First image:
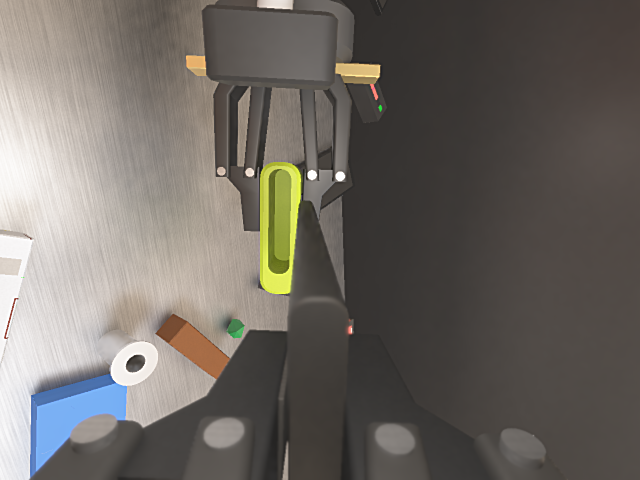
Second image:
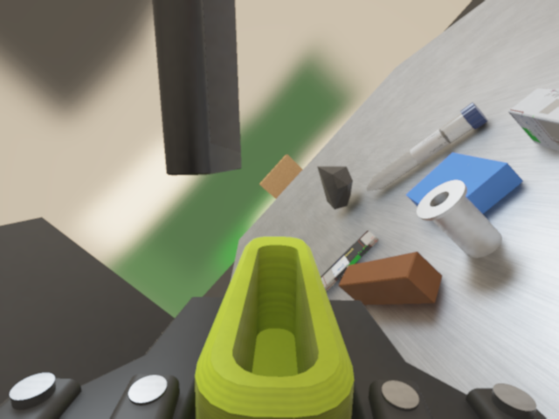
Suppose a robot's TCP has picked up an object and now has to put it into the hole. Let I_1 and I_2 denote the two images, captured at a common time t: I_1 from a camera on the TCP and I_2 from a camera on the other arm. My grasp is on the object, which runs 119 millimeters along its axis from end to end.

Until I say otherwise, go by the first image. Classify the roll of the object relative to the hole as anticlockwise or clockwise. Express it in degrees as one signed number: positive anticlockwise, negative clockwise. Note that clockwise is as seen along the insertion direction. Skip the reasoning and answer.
1
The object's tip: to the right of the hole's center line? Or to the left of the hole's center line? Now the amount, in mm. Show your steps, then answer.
Tip at (305, 255), hole at (279, 223)
Gap along the axis ≈ 23.0 mm
Pushed straight in, it lands at (306, 244)
Its miss has a component of 27.2 px to the right
Scale that way ≈ 1.85 px/mm
Offset = 27.2 / 1.85 = 14.7 mm
Answer: right, 14.7 mm
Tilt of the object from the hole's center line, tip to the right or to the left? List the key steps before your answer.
Tip at (305, 255)
50 mm back along its center line: (307, 293)
If it were straight, that would be at (301, 292)
The difference has a component of 6.1 px to the right
At about 3.03 px/mm, that's 6.1 / 3.03 = 2.0 mm
Its rear end leans asin(2.0 / 50) = 2° that way, so its tip points to the left
Answer: left
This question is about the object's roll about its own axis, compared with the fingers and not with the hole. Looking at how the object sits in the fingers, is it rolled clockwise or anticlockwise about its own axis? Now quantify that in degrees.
anticlockwise, 1°
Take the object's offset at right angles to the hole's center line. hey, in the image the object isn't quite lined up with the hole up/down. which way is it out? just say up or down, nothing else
down
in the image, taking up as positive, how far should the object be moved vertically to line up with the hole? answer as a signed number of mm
+11.6 mm
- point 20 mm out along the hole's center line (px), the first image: (274, 229)
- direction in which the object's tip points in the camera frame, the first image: [-0.05, -0.22, 0.97]
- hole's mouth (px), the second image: (277, 281)
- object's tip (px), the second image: (216, 171)
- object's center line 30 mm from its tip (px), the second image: (209, 34)
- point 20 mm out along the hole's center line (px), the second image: (279, 189)
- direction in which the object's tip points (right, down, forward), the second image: [0.02, 0.99, 0.17]
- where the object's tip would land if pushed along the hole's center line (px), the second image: (217, 262)
